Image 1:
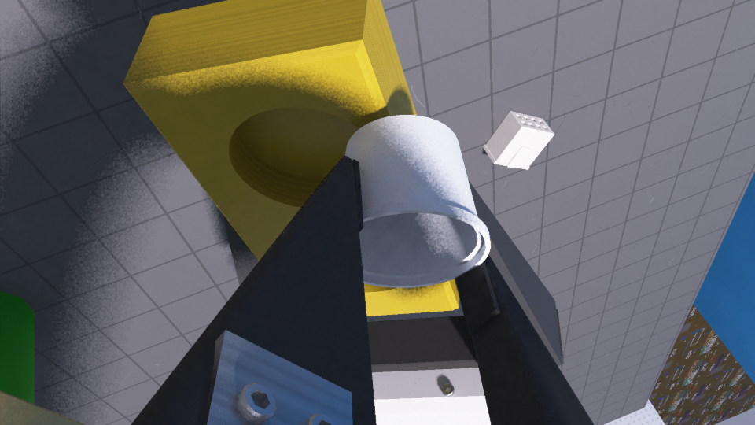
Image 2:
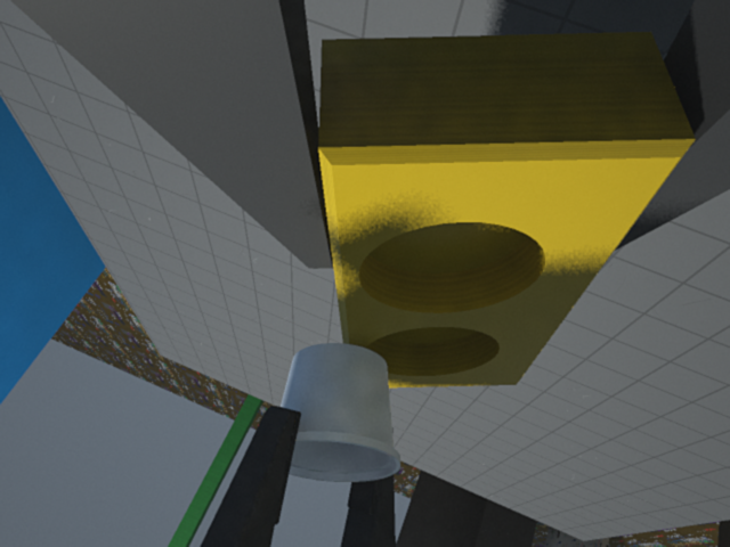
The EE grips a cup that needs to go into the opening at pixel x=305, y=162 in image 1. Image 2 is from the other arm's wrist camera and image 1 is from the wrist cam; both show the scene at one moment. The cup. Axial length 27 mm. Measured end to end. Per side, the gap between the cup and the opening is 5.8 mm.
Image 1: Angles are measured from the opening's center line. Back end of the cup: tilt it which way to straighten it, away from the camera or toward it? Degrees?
Toward the camera, 4°
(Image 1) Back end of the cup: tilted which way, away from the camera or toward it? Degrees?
Away from the camera, 4°
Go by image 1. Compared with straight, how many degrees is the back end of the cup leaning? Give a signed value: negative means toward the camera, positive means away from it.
+4°
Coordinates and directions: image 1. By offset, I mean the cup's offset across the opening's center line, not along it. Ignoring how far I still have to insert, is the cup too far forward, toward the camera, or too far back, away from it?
It's too far forward.
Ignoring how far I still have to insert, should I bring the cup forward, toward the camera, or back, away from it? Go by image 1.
I should bring it back.
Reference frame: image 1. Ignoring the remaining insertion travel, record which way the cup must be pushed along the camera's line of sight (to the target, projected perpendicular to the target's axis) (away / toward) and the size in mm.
Away, 11.1 mm
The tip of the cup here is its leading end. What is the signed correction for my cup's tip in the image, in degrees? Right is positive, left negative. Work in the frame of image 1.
6°
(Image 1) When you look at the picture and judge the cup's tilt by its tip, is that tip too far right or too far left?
The tip is too far left.
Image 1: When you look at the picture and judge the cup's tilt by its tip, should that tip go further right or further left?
The tip should go further right.
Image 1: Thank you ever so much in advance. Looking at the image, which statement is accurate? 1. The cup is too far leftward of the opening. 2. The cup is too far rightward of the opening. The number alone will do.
2
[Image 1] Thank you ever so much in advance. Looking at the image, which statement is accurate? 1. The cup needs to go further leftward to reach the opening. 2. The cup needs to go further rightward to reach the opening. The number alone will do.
1
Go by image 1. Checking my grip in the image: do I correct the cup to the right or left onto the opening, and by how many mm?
Left, 23.2 mm
